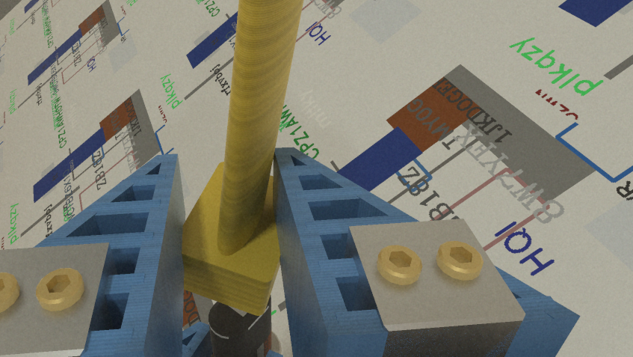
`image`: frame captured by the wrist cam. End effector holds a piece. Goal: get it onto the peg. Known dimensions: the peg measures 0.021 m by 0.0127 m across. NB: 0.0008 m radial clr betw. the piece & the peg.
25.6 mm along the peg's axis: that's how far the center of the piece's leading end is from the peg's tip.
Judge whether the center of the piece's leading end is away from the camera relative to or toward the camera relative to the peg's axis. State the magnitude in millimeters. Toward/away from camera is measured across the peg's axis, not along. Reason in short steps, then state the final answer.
Leading end at (237, 249), peg at (239, 302)
Gap along the axis ≈ 25.6 mm
Pushed straight on, it lands at (241, 311)
Its miss has a component of 9.4 px toward the camera
Scale that way ≈ 3.05 px/mm
Offset = 9.4 / 3.05 = 3.1 mm
So: Toward, 3.1 mm
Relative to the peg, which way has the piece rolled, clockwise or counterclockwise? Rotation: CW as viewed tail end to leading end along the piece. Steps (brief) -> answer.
Across its leading end, its midline runs from (195, 235) to (280, 264)
Matched to the peg, that would run from (205, 224) to (272, 277)
So it's rolled about 22° counterclockwise
So: Counterclockwise
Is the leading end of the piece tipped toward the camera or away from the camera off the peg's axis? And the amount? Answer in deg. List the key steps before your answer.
If it were straight, the piece would be seen about 42° from end-on
It's seen about 38° from end-on
Its tail end leans 42 - 38 = 4° toward the camera, so its leading end points away from the camera
So: Away, 4°
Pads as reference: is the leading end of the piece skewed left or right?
Left
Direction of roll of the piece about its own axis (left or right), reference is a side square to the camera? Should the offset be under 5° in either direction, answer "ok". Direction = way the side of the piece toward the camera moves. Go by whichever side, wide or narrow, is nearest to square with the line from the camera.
Left
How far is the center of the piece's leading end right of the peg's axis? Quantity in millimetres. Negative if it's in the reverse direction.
0.4
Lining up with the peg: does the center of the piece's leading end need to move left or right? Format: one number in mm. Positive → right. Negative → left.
-0.4
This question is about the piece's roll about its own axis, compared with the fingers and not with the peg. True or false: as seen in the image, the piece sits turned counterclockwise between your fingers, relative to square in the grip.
False
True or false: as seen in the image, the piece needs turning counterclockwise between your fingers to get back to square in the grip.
True
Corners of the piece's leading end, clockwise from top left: (217, 195), (295, 219), (262, 318), (169, 284)
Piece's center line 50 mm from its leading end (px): (262, 79)
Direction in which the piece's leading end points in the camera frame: [-0.11, 0.77, 0.63]
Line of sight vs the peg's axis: 36°
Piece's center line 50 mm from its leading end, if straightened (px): (224, 69)
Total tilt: 9°
